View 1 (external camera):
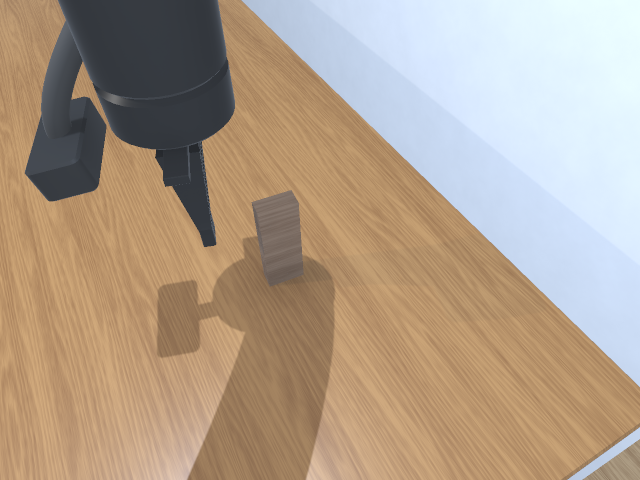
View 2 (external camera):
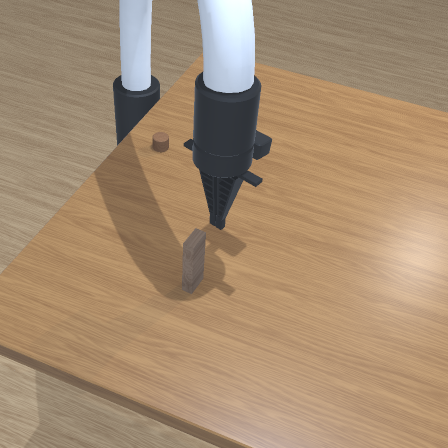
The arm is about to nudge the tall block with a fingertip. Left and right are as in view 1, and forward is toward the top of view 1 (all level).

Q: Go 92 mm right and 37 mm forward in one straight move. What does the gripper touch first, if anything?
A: The tall block
